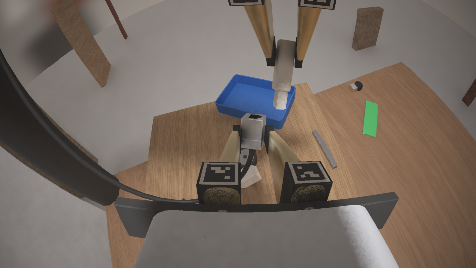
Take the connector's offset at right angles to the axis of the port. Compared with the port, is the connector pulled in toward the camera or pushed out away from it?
Pushed out
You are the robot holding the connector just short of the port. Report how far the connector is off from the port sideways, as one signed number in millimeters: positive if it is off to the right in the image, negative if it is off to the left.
+18.6 mm
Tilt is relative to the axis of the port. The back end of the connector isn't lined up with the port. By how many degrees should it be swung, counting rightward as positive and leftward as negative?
-4°
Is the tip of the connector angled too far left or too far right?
Too far left
